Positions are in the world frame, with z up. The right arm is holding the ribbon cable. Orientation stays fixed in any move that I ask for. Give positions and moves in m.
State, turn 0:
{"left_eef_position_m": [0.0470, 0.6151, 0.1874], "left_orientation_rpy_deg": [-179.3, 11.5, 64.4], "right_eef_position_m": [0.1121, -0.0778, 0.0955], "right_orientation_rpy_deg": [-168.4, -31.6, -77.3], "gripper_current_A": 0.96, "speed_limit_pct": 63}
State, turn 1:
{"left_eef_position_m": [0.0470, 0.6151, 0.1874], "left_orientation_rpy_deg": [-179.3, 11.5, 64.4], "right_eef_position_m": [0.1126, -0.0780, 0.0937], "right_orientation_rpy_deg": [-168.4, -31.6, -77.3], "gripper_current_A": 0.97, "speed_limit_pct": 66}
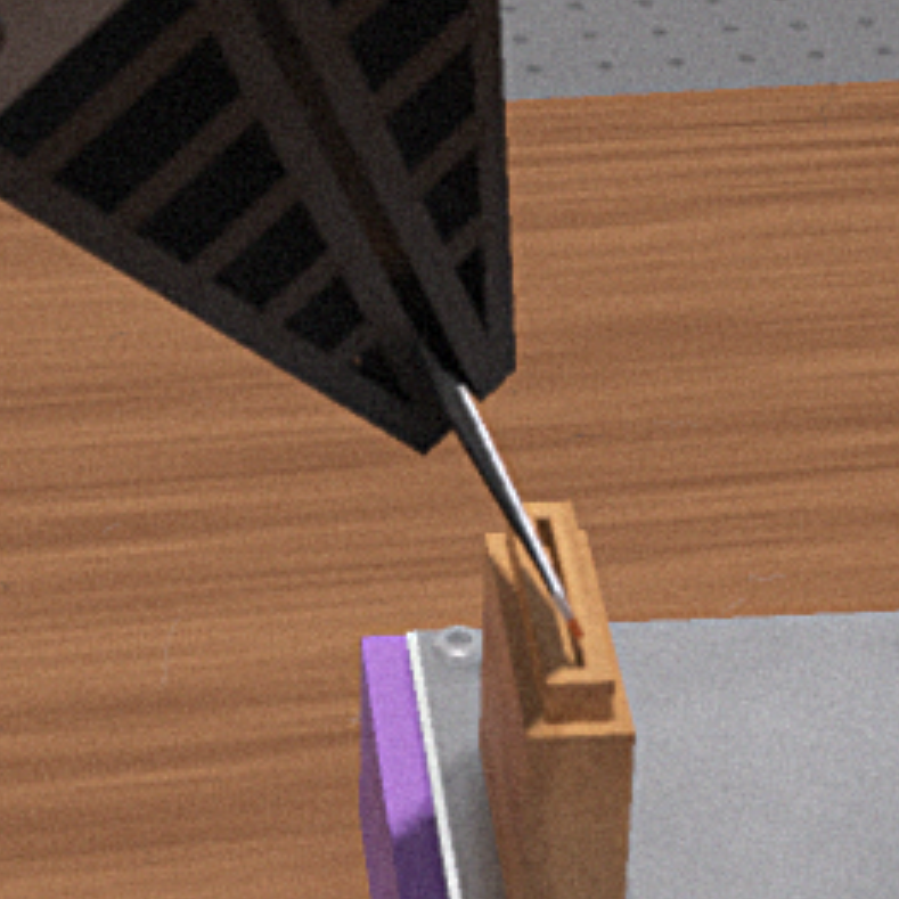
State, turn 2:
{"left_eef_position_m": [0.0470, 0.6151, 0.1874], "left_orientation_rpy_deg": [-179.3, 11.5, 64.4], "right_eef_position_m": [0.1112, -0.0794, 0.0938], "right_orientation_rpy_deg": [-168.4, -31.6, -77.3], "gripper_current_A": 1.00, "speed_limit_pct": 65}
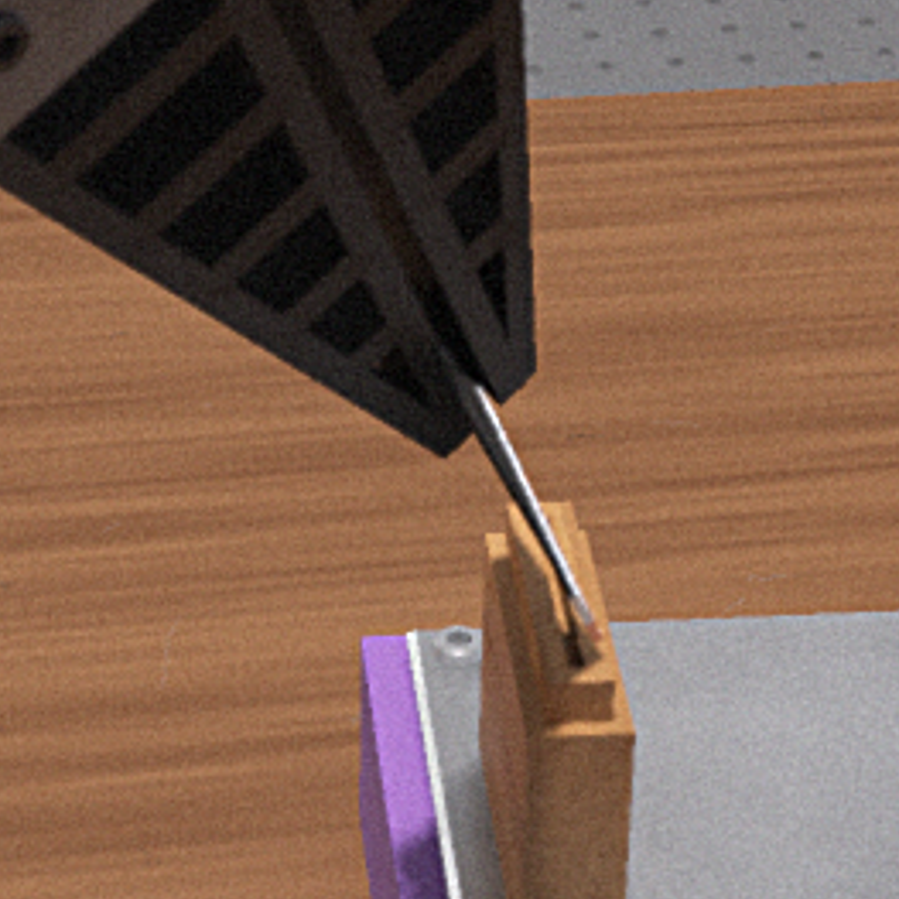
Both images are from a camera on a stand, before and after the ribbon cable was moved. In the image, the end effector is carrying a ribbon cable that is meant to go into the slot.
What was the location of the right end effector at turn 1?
[0.1126, -0.0780, 0.0937]
